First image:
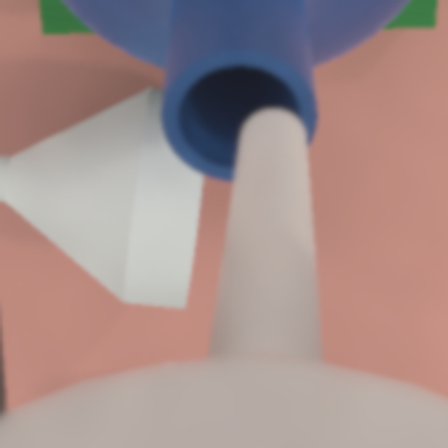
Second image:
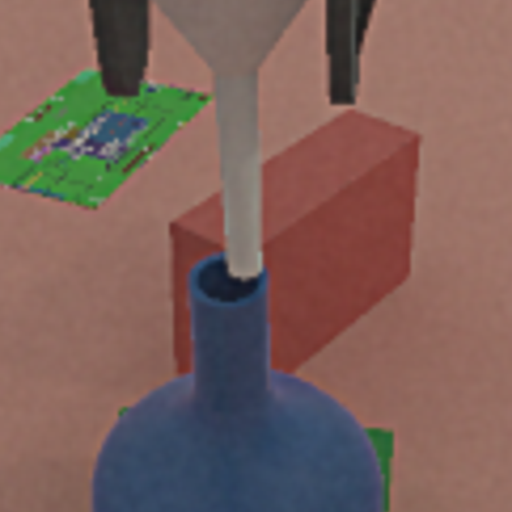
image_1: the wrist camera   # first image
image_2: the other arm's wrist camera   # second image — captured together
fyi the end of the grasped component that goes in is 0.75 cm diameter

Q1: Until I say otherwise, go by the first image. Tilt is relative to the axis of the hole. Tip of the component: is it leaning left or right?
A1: Right.
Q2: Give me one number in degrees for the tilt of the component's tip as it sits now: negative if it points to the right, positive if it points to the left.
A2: -2°
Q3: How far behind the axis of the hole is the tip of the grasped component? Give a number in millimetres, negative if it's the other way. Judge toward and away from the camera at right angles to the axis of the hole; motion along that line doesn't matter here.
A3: 0.4
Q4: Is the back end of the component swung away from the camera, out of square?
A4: No
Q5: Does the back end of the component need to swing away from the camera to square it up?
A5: Yes
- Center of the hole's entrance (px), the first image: [239, 118]
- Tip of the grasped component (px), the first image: [273, 139]
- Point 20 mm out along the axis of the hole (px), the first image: [241, 256]
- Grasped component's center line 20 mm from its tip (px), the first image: [269, 246]
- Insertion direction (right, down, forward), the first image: [-0.03, -0.48, 0.87]
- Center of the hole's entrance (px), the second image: [228, 279]
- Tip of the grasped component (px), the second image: [244, 269]
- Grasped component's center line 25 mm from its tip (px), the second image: [238, 145]
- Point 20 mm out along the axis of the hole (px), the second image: [225, 195]
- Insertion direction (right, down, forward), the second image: [-0.01, 0.74, 0.67]
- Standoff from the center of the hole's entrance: 3.2 mm
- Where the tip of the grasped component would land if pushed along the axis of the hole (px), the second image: [245, 282]
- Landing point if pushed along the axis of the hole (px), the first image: [272, 120]
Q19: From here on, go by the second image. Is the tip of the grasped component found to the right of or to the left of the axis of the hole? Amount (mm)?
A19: 3.0 mm right
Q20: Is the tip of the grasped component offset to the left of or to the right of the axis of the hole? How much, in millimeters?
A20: 3.0 mm right
